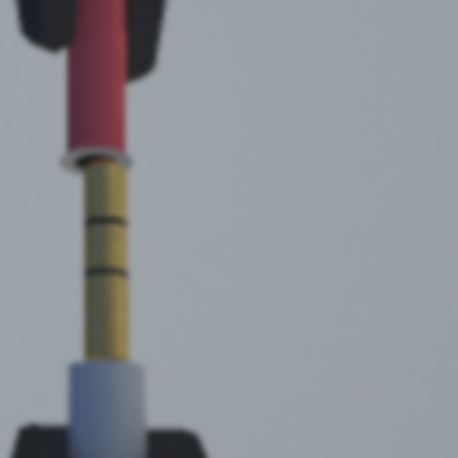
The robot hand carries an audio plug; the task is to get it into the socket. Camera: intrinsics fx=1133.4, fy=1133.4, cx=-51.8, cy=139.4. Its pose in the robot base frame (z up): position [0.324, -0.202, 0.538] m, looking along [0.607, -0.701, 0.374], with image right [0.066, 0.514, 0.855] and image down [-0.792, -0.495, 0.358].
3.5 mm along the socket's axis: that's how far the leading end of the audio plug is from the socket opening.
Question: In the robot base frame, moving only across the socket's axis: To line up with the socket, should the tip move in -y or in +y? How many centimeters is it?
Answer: -y, 0.65 cm
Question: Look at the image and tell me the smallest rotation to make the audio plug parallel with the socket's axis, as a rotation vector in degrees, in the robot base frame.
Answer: [0, -2, -3]
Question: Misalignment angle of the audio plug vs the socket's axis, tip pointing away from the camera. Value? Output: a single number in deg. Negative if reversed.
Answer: -3
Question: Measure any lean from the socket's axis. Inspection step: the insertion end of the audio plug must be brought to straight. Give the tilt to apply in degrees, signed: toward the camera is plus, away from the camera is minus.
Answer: -3°
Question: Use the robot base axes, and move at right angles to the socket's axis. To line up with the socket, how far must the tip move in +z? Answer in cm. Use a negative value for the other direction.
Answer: +0.32
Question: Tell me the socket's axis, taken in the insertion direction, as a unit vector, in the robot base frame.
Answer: [0.97, 0.19, -0.13]
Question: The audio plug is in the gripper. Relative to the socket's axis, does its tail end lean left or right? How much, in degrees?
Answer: 0 degrees
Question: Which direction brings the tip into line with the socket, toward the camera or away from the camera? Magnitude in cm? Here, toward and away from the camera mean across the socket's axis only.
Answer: away, 0.73 cm
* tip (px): x=105, y=164
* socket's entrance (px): x=95, y=162
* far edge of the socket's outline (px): x=96, y=170
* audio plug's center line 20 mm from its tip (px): x=106, y=296
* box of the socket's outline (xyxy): [74, 153, 118, 170]
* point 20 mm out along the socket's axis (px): x=96, y=285
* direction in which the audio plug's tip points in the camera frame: [0.04, -0.93, 0.35]
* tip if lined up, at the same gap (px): x=96, y=183
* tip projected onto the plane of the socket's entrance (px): x=105, y=143
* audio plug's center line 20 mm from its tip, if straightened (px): x=105, y=294
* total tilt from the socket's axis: 3 degrees
